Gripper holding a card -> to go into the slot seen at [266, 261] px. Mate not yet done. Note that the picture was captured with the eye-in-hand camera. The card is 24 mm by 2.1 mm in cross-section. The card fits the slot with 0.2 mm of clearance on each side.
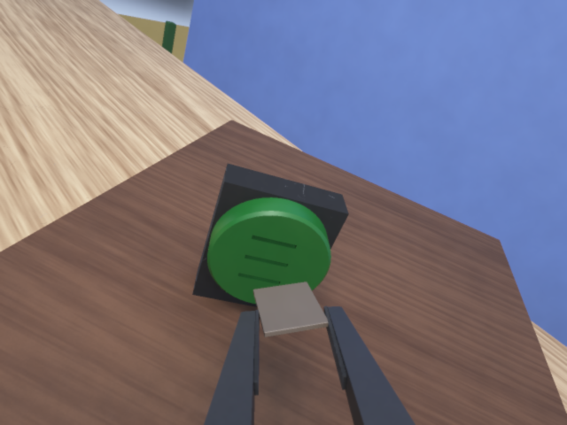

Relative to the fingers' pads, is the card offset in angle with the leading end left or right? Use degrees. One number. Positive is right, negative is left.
-8
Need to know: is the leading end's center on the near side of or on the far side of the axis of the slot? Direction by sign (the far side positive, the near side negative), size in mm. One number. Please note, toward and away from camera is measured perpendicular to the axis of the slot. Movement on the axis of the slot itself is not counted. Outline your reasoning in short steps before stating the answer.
Leading end at x=280, y=287, slot at x=266, y=261
Gap along the axis ≈ 36.8 mm
Pushed straight in, it lands at x=277, y=236
Its miss has a component of 24.4 px to the near side
Scale that way ≈ 1.45 px/mm
Offset = 24.4 / 1.45 = 16.8 mm
Final answer: -16.8
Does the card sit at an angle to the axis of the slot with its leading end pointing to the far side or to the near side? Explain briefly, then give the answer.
If it were straight, the card would be seen about 46° from end-on
It's seen about 30° from end-on
Its back end leans 46 - 30 = 16° to the near side, so its leading end points to the far side
Final answer: far side
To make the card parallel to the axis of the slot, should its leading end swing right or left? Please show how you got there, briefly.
Leading end at x=280, y=287
30 mm back along its center line: x=295, y=326
If it were straight, that would be at x=283, y=345
The difference has a component of 12.7 px right
At about 2.69 px/mm, that's 12.7 / 2.69 = 4.7 mm
Its back end leans asin(4.7 / 30) = 9° that way, so its leading end points left
Final answer: right
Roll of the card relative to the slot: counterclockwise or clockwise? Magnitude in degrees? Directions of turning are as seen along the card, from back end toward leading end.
counterclockwise, 19 deg
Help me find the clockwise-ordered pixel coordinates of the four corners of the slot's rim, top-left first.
x=245, y=254, x=288, y=264, x=286, y=267, x=244, y=258
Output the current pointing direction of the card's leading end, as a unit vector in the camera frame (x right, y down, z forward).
[-0.20, -0.29, 0.94]
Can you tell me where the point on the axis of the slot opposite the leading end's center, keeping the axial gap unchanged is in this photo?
x=267, y=313
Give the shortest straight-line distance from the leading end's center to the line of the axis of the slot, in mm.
18.0 mm
